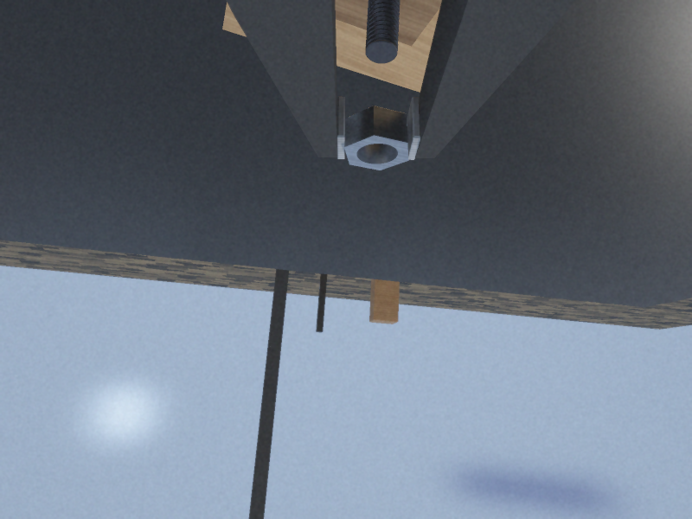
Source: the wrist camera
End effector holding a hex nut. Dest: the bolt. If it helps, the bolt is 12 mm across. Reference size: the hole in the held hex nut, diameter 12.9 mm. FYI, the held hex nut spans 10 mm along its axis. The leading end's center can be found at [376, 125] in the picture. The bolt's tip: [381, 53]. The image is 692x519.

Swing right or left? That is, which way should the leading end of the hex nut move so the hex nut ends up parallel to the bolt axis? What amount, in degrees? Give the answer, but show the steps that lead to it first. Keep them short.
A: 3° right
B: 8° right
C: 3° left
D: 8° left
Leading end at [376, 125]
10 mm back along its center line: [377, 153]
If it were straight, that would be at [375, 153]
The difference has a component of 1.8 px right
At about 3.19 px/mm, that's 1.8 / 3.19 = 0.6 mm
Its rear end leans asin(0.6 / 10) = 3° that way, so its leading end points left
Final answer: A

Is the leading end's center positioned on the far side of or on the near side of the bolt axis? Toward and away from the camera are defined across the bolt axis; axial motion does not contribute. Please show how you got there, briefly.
Leading end at [376, 125], bolt at [381, 53]
Gap along the axis ≈ 34.8 mm
Pushed straight on, it lands at [381, 36]
Its miss has a component of 17.1 px to the near side
Scale that way ≈ 2.1 px/mm
Offset = 17.1 / 2.1 = 8.1 mm
Final answer: near side

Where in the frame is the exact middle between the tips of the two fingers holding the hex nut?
[375, 140]

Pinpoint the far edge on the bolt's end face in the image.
[380, 64]

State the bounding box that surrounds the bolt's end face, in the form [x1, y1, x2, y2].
[365, 41, 397, 64]

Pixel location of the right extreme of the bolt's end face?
[397, 53]
